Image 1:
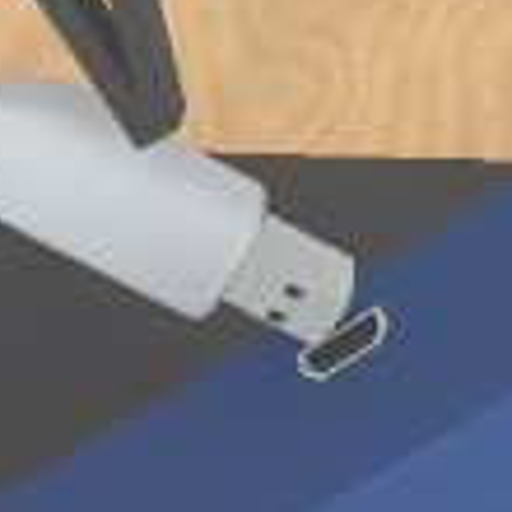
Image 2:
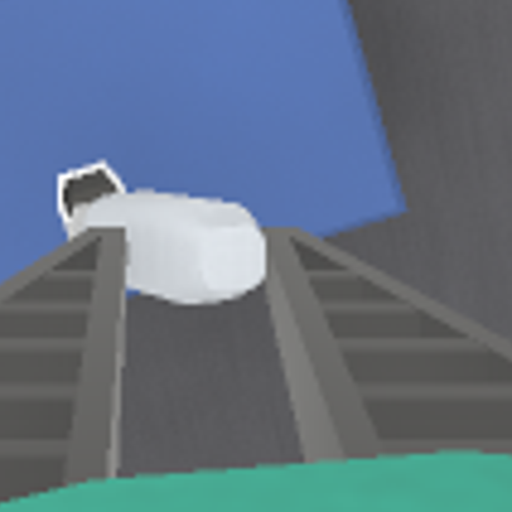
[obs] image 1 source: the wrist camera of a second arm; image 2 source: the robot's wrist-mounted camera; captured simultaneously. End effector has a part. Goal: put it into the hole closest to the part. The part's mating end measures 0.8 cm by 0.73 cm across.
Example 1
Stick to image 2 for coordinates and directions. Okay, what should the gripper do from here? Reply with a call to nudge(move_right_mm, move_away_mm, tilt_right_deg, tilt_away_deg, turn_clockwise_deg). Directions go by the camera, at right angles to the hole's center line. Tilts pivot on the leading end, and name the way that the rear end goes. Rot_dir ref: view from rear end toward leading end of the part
nudge(-0.8, -3.7, -25, 15, -18)
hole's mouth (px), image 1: (343, 345)
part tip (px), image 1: (334, 308)
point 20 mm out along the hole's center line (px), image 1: (241, 181)
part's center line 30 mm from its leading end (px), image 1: (73, 171)
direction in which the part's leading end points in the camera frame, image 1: [0.86, 0.40, 0.31]
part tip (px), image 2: (92, 227)
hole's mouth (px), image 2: (91, 198)
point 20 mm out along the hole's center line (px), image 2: (84, 237)
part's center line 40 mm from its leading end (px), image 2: (232, 258)
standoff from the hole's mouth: 3 mm
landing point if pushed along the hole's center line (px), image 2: (93, 222)
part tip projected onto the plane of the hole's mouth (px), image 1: (346, 329)
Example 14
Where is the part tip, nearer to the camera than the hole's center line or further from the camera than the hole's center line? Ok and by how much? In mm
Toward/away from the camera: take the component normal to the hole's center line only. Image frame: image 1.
further, 4 mm
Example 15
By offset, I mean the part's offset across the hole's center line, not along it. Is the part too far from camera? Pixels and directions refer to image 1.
Yes
